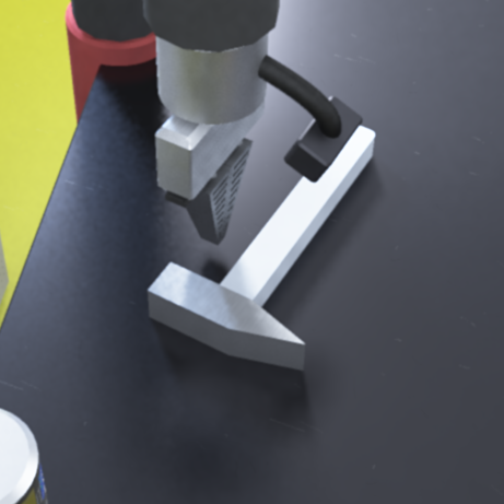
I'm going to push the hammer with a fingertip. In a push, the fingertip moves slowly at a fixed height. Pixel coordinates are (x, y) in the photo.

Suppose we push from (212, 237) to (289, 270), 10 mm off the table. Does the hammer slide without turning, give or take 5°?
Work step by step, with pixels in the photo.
In the photo, it goes mostly right.
The center of mass is at (225, 305).
The push's line passes above the center of mass.
Pushing right, above the center of mass, turns it clockwise.
Answer: No.
